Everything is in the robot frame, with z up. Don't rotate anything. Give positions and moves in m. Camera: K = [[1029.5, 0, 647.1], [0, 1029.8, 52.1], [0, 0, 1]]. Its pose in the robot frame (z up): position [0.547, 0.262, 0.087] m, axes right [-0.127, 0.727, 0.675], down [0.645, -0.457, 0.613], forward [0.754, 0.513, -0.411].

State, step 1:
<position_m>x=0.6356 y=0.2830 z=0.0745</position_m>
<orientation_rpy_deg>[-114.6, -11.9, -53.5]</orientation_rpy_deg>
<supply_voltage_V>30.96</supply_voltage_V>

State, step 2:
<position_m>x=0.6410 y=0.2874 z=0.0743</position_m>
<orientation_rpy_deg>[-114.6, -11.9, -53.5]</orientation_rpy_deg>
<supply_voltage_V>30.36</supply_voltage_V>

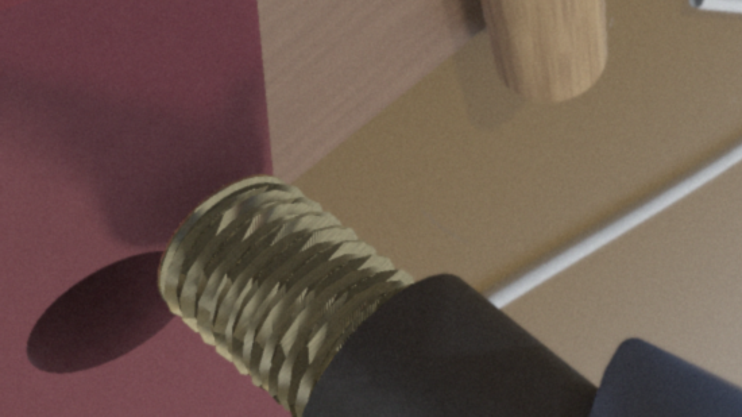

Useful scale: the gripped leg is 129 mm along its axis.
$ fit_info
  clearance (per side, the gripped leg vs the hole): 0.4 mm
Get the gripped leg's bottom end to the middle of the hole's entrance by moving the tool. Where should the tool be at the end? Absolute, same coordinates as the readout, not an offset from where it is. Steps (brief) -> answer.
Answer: Now at x=0.6410 y=0.2874 z=0.0743
Move by x=0.0090 y=-0.0111 z=-0.0049
x: 0.6410 + 0.0090 = 0.6500
y: 0.2874 - 0.0111 = 0.2763
z: 0.0743 - 0.0049 = 0.0694
=> x=0.6500 y=0.2763 z=0.0694

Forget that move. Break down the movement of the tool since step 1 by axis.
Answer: x=0.0054 y=0.0044 z=-0.0002

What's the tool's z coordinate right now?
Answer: 0.0743 m
